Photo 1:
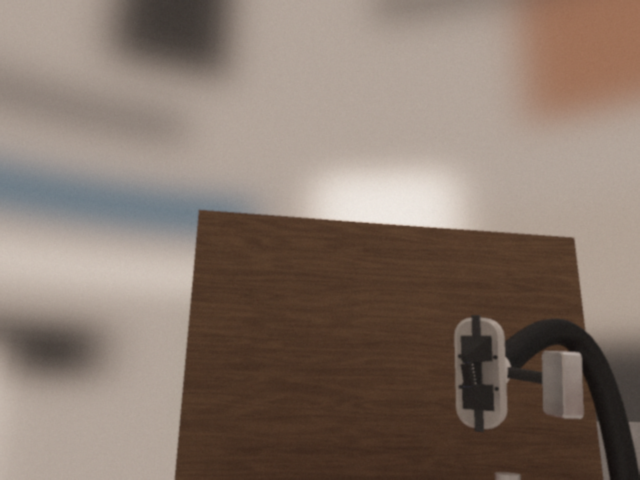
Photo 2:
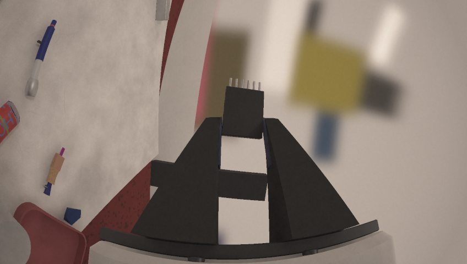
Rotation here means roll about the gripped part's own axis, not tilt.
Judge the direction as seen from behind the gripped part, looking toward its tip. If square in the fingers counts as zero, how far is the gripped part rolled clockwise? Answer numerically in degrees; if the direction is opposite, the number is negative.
6
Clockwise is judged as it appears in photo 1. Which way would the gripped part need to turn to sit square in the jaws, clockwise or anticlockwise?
Clockwise
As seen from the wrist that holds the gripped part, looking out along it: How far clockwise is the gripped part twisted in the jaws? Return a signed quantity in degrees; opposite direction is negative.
6
